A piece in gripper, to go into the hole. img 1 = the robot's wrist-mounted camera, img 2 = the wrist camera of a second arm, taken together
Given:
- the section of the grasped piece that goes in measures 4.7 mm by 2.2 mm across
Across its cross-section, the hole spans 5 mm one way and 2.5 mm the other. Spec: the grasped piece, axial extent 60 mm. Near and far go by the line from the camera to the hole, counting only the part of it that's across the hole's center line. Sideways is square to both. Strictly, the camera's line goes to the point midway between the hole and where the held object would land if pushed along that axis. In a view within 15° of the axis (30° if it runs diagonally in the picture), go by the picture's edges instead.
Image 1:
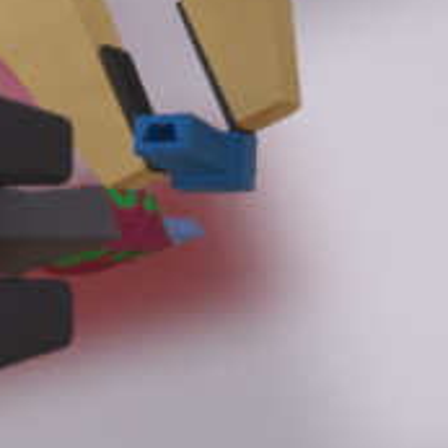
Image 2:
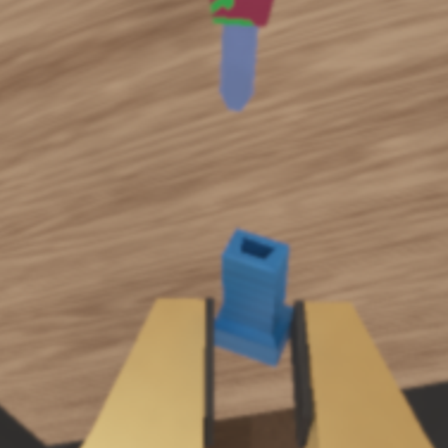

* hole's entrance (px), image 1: [160, 132]

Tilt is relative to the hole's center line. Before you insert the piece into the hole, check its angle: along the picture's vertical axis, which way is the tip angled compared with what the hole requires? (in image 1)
Up

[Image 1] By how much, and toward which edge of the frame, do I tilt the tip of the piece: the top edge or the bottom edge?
7.8° toward the bottom edge
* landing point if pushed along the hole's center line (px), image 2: [235, 157]
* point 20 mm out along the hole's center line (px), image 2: [257, 142]

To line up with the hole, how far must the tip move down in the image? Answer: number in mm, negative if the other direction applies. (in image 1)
-9.6
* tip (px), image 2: [235, 108]
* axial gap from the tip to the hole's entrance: 9.9 mm
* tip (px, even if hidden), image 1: [190, 232]

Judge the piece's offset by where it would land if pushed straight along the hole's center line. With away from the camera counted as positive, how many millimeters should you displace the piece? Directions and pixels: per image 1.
14.7 mm

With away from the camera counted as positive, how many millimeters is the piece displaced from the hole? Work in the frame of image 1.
-14.7 mm

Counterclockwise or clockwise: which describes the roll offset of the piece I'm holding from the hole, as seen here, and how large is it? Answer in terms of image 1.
Counterclockwise, 19.1°.

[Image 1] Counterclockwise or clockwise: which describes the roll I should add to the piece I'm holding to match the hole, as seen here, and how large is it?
Clockwise, 19.1°.
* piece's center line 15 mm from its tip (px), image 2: [241, 14]
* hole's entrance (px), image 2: [255, 248]
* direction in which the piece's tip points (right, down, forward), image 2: [-0.03, 0.63, 0.77]
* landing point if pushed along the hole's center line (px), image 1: [220, 243]
